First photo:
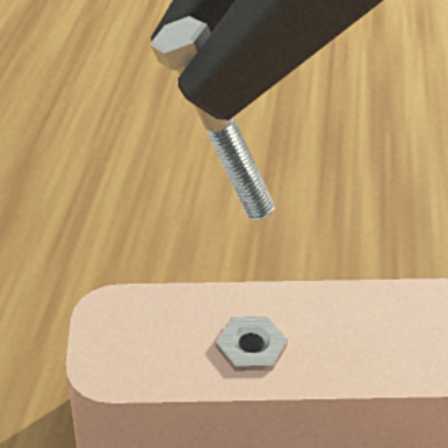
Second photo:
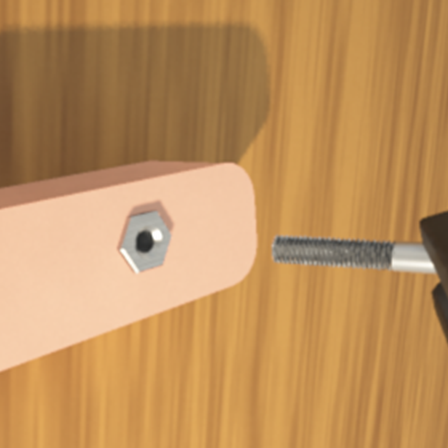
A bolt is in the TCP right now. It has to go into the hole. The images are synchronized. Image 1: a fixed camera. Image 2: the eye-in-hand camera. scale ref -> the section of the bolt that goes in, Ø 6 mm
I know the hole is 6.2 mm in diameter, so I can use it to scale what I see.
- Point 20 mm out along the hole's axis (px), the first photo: [255, 278]
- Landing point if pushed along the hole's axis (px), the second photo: [147, 228]
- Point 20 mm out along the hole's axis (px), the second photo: [200, 252]
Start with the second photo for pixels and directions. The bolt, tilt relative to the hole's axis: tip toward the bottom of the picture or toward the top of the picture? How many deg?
Down, 6 deg
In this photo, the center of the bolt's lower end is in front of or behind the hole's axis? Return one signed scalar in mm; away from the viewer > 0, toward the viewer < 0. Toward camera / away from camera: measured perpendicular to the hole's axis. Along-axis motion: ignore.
-1
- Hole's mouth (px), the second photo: [148, 242]
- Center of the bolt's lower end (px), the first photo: [260, 210]
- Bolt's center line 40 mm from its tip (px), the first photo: [185, 50]
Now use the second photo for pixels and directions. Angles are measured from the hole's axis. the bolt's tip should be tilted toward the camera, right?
no
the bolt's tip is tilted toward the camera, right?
yes
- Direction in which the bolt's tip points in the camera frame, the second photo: [-0.88, -0.08, 0.47]
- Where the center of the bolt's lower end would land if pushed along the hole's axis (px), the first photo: [252, 351]
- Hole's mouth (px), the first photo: [251, 339]
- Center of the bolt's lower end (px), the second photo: [275, 248]
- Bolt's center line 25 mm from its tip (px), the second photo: [403, 256]
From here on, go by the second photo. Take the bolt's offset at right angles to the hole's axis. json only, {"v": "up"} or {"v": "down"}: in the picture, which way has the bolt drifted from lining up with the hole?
{"v": "up"}
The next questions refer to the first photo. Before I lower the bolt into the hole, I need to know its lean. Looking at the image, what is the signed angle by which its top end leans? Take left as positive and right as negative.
22°
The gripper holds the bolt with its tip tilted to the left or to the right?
The tip is tilted to the right.
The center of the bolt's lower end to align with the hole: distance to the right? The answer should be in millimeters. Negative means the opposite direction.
0
